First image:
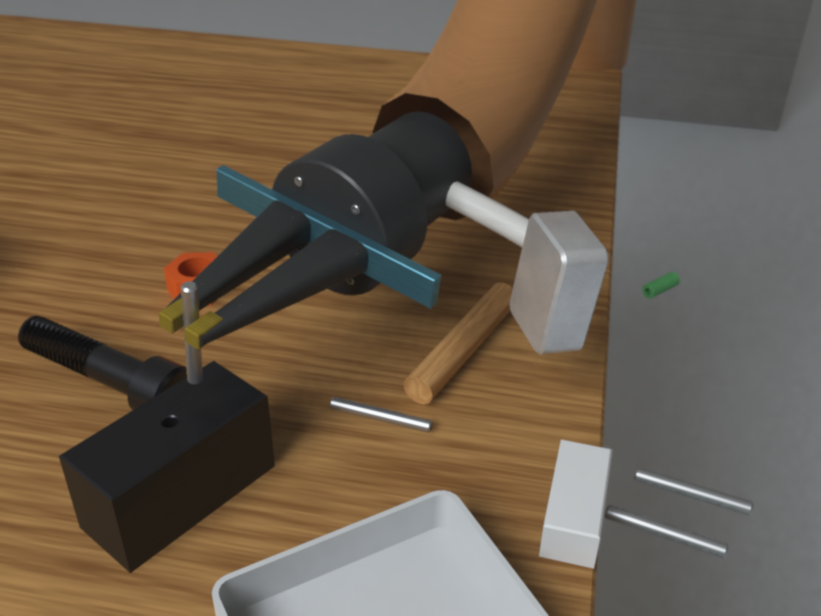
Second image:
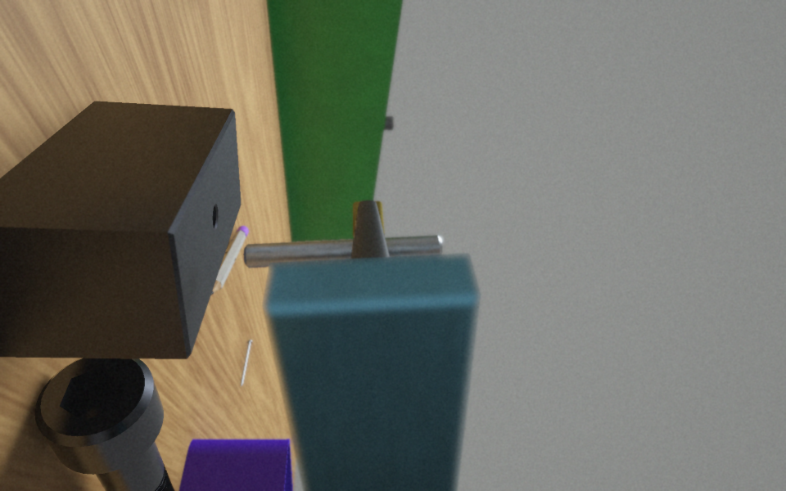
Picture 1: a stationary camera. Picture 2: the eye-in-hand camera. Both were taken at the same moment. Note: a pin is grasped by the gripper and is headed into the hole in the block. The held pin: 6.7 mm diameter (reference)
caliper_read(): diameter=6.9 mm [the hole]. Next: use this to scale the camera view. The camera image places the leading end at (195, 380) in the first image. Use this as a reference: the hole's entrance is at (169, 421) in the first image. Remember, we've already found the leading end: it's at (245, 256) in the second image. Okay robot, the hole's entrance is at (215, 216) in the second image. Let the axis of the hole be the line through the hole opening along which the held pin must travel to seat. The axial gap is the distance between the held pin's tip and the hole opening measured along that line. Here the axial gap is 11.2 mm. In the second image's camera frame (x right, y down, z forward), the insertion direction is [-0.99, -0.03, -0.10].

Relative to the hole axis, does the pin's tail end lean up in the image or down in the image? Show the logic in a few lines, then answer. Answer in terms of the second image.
Leading end at (245, 256)
50 mm back along its center line: (426, 247)
If it were straight, that would be at (424, 261)
The difference has a component of 14.5 px up in the image
At about 3.55 px/mm, that's 14.5 / 3.55 = 4.1 mm
Its tail end leans asin(4.1 / 50) = 5° that way, so its leading end points down in the image
Final answer: up
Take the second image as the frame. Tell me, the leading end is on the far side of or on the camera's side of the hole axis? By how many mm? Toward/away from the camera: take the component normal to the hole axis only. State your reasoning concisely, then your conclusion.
The second image: leading end at (245, 256), hole at (215, 216)
The first image: leading end at (195, 380), hole at (169, 421)
Let g be the gap along the axis, d the offset away from the second image's camera, and s the offset downward in the second image
s ≈ 11.0 mm
In the second image it looks 8.1 mm out along the axis: 0.98 g + 0.2 d - 0.01 s = 8.1
In the first image it looks 14.0 mm across the axis (right is positive): -1.0 d + 0.02 s = 14.0
Solving: g = 11.2 mm, d = -13.8 mm
Final answer: camera's side, 13.8 mm
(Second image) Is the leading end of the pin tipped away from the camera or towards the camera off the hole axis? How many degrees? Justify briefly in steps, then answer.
If it were straight, the pin would be seen about 81° from end-on
It's seen about 77° from end-on
Its tail end leans 81 - 77 = 4° towards the camera, so its leading end points away from the camera
Final answer: away, 4 degrees
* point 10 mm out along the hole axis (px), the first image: (166, 404)
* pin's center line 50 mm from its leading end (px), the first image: (189, 293)
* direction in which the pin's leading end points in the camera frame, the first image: [-0.10, 0.76, 0.64]
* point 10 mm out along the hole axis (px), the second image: (249, 218)
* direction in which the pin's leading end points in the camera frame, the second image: [-1.00, 0.05, -0.03]
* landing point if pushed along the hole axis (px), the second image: (203, 255)
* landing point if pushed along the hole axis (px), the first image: (198, 399)
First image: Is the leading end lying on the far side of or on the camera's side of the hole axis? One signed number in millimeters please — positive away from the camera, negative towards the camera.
11.1
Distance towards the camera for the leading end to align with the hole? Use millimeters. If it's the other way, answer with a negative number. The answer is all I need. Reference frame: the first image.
11.1
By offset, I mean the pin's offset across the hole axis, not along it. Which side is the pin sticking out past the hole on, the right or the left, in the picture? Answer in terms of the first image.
right
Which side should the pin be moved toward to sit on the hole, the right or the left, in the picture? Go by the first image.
left
